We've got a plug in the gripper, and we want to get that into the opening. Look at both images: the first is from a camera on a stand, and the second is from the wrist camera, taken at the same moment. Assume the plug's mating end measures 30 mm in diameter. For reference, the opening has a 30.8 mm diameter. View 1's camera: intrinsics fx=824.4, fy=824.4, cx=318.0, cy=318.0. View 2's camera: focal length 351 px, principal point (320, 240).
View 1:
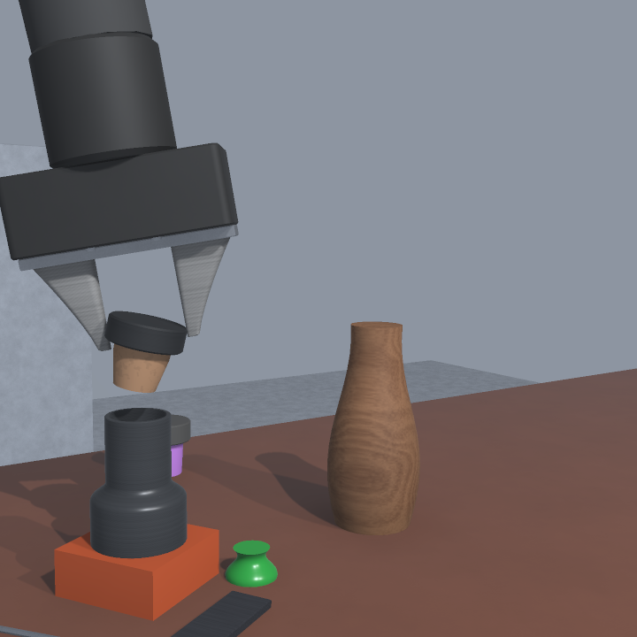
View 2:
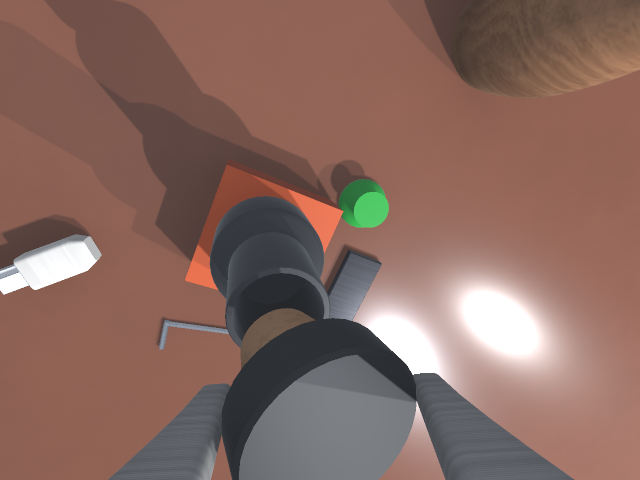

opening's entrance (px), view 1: (138, 414)
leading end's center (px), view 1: (134, 386)
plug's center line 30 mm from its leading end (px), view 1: (146, 332)
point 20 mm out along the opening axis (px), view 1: (137, 378)
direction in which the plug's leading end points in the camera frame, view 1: [-0.23, 0.97, 0.10]
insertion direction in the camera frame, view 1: [-0.01, 0.99, 0.12]
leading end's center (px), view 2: (279, 343)
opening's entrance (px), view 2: (279, 315)
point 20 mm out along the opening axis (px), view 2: (287, 352)
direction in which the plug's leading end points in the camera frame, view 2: [-0.42, -0.29, 0.86]
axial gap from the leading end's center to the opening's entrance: 15.5 mm
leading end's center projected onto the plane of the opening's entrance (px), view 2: (274, 316)
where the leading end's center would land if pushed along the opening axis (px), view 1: (134, 414)

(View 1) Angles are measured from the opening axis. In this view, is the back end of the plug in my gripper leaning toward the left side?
No

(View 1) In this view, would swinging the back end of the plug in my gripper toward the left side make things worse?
No

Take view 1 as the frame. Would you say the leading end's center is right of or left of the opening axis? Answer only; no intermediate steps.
left

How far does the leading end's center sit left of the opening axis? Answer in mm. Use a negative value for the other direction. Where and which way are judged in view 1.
1.7
